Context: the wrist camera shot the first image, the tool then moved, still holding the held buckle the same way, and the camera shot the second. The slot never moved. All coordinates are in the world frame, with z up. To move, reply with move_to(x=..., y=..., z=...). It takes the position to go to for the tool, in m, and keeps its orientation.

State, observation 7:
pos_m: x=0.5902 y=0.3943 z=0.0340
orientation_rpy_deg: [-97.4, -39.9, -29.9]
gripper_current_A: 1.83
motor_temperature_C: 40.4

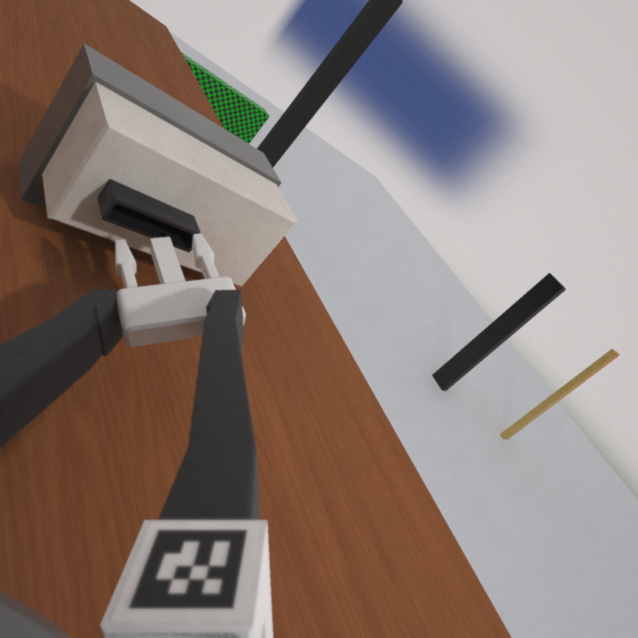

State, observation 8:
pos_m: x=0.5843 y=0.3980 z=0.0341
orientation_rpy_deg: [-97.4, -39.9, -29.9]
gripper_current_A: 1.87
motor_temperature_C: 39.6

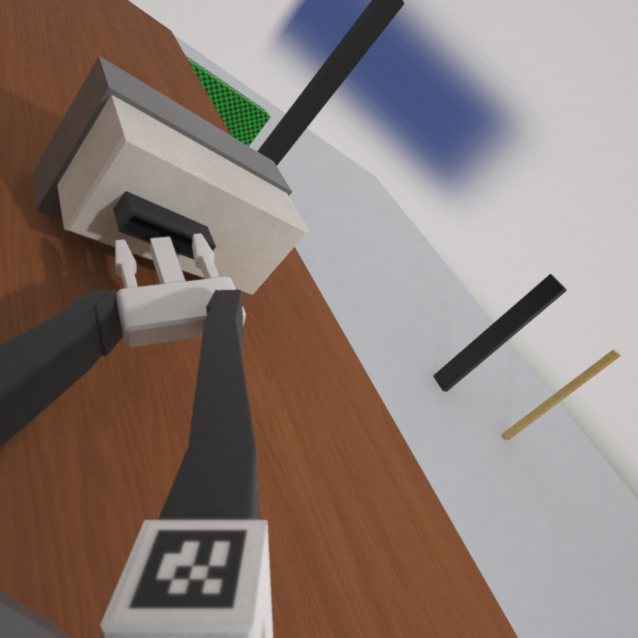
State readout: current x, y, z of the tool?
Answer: x=0.5843 y=0.3980 z=0.0341

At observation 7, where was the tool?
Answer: x=0.5902 y=0.3943 z=0.0340

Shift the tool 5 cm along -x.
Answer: move_to(x=0.5343, y=0.3980, z=0.0341)
